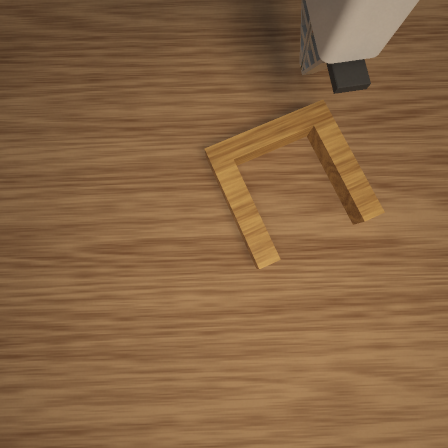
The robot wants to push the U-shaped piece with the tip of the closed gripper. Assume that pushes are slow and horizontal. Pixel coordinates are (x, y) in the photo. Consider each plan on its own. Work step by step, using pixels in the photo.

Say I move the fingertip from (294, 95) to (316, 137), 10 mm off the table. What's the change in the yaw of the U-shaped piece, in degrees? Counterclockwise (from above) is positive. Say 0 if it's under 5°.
Center of mass: (284, 171)
Looking along the push, its line passes 41 mm left of the center of mass.
Pushing on the left turns it clockwise.
Answer: -20

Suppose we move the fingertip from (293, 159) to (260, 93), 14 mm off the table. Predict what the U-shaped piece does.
Center of mass: (284, 171)
Looking along the push, its line passes 11 mm right of the center of mass.
Pushing on the right turns it counterclockwise.
Answer: It slides, and turns counterclockwise by about 10° (seen from above).

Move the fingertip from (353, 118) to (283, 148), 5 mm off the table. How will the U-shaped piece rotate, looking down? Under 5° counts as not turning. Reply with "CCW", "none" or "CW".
Center of mass: (284, 171)
Looking along the push, its line passes 22 mm right of the center of mass.
Pushing on the right turns it counterclockwise.
Answer: CCW
